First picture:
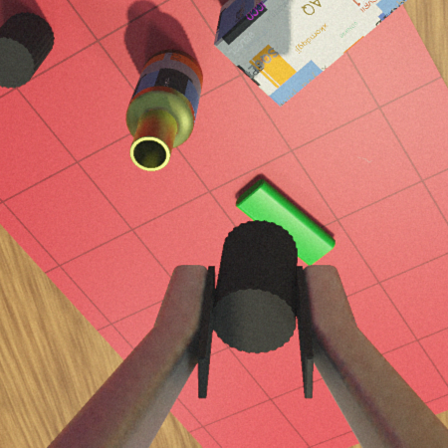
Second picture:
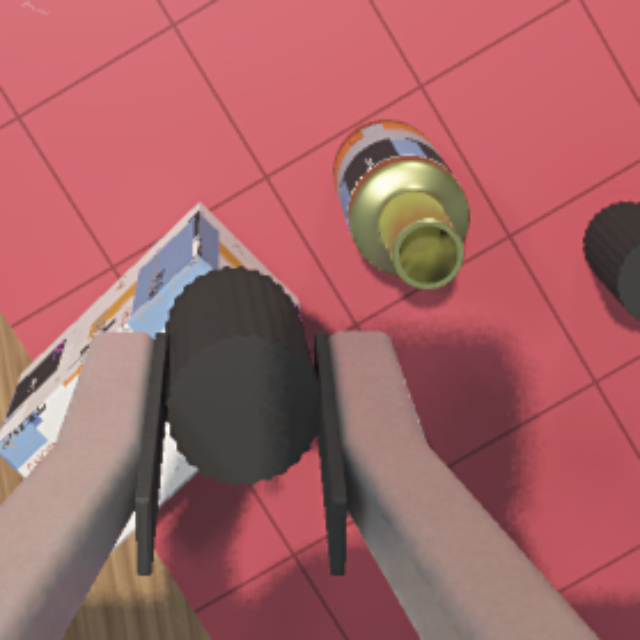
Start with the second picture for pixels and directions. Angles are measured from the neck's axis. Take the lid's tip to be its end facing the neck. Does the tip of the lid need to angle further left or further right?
Further right
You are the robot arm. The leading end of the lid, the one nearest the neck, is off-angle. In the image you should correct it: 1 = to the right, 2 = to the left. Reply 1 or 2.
1
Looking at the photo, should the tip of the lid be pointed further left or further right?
It should be pointed further right.
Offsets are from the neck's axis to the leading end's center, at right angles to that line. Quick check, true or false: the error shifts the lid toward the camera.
True
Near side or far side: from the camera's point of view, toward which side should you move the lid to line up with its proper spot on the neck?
Far side
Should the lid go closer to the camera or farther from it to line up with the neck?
Farther
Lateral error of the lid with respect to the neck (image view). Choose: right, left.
Left
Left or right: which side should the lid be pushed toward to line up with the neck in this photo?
right
